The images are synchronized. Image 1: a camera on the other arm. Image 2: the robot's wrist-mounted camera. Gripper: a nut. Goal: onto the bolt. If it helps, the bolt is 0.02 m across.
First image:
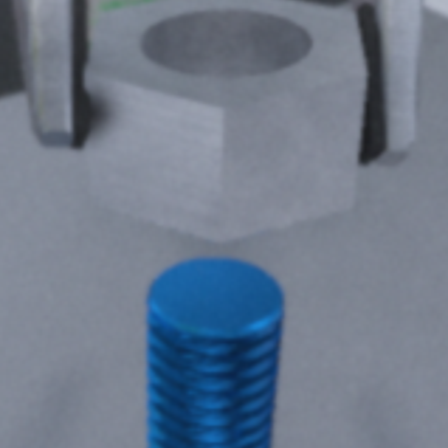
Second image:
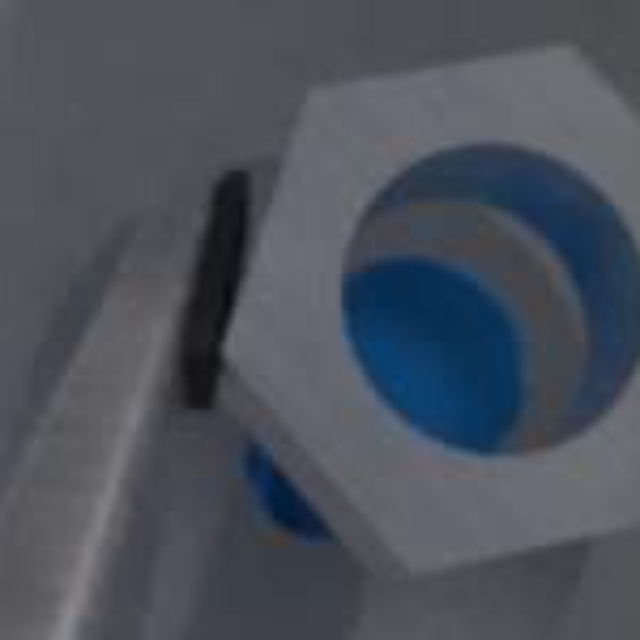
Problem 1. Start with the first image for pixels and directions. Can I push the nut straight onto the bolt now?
Yes. It's lined up and straight, so push it straight on.
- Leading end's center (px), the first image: (221, 170)
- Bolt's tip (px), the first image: (216, 291)
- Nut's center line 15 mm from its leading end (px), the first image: (225, 57)
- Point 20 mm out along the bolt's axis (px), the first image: (222, 160)
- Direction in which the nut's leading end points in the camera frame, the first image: [0.03, 0.75, 0.66]
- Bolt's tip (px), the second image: (414, 368)
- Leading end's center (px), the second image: (450, 334)
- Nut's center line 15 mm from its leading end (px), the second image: (490, 300)
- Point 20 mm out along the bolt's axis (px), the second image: (453, 330)
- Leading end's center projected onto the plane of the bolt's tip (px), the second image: (415, 369)
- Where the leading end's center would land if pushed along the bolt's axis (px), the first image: (215, 291)
